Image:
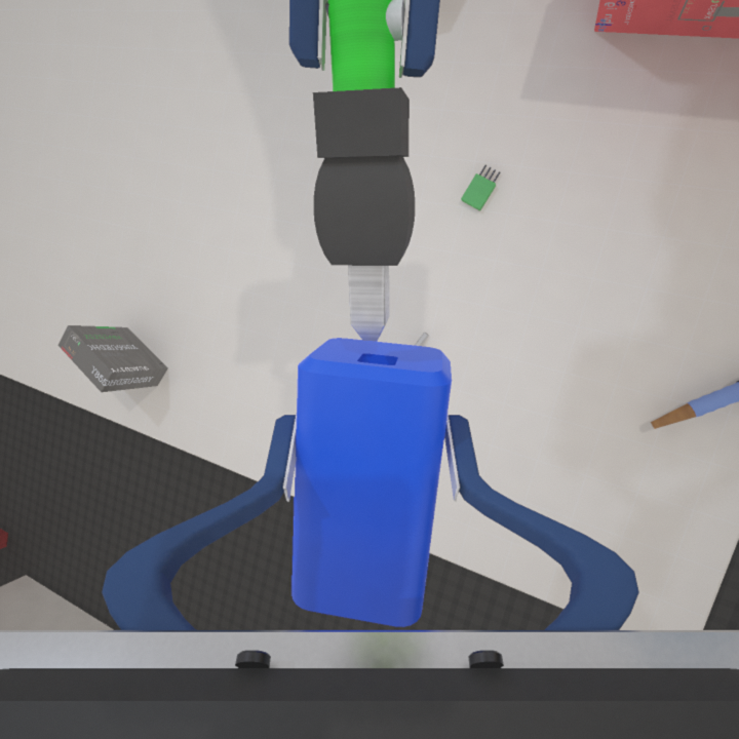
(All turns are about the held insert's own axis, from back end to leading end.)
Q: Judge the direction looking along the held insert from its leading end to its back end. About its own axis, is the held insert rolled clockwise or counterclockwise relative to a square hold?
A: Counterclockwise
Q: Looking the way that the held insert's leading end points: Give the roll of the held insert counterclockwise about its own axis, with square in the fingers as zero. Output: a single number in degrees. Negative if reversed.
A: -9.4
